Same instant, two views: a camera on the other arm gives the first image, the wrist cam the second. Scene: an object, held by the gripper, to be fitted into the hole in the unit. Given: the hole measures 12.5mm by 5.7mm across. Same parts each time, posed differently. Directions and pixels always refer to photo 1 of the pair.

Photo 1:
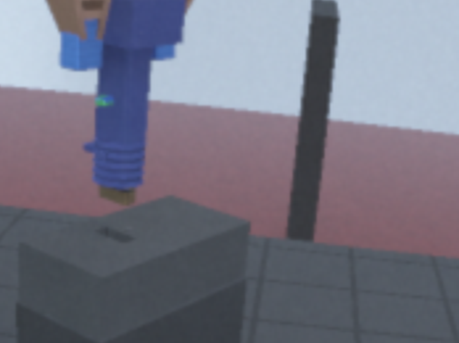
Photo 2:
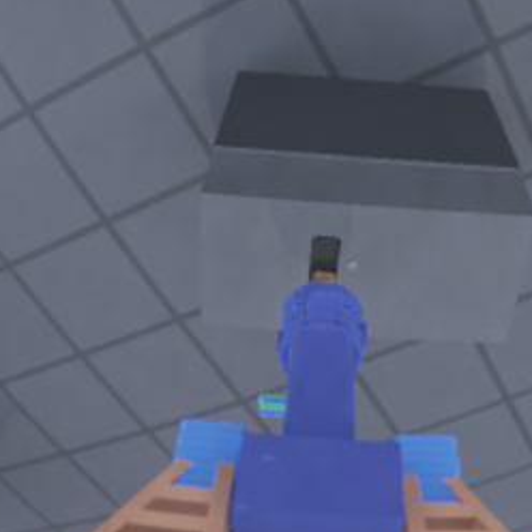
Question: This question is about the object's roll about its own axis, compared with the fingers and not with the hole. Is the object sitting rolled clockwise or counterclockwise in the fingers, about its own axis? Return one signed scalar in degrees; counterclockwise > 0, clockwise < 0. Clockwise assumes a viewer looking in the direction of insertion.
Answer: 0
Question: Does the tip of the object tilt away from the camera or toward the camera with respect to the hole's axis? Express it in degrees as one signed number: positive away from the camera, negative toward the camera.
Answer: 0
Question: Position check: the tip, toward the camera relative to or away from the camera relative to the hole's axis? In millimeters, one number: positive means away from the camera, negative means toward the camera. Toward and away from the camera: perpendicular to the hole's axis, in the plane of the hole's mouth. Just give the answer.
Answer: 0
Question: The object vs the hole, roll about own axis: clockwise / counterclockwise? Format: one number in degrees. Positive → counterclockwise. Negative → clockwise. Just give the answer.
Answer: 0
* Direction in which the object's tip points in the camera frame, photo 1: [-0.09, 0.95, 0.29]

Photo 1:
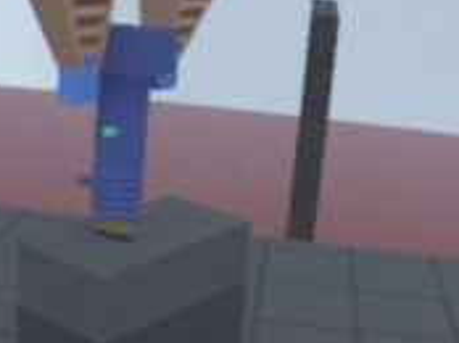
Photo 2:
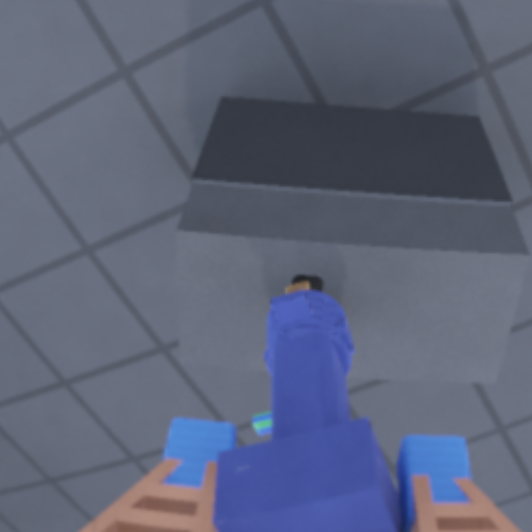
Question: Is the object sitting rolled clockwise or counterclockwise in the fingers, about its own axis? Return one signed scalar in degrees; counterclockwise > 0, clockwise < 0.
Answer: +21
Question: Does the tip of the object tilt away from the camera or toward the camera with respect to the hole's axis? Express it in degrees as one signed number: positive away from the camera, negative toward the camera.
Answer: -5
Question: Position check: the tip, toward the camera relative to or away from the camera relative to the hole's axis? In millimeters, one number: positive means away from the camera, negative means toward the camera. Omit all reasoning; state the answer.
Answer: 0
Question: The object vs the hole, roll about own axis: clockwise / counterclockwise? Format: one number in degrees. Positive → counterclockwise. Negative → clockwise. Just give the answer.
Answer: +21
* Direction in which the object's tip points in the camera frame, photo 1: [-0.09, 0.97, 0.21]

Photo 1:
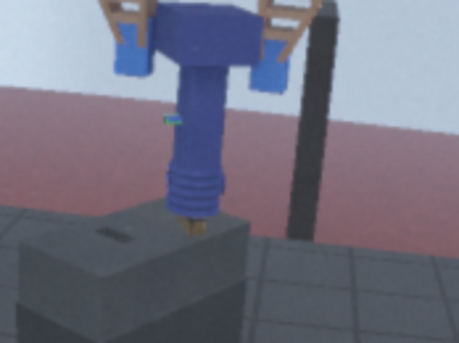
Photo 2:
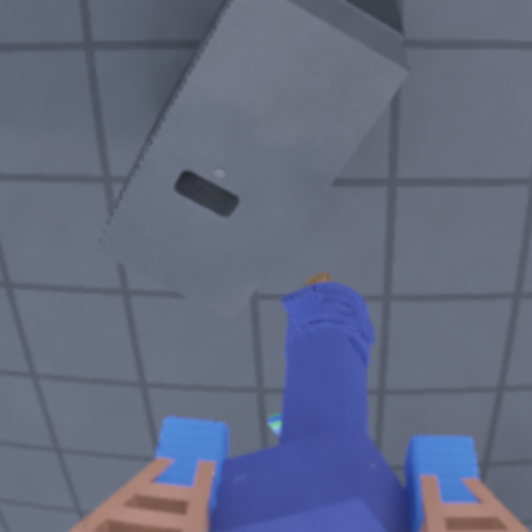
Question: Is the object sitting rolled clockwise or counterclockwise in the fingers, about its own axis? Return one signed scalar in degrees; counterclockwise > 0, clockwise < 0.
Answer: +30
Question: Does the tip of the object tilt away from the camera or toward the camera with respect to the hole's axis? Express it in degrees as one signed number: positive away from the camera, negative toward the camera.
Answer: 0
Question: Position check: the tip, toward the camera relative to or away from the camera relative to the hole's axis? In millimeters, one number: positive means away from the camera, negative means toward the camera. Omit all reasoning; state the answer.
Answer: -19
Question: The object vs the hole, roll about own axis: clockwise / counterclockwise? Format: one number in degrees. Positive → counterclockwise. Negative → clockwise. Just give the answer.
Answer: -33
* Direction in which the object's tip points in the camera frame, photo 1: [-0.09, 0.95, 0.29]
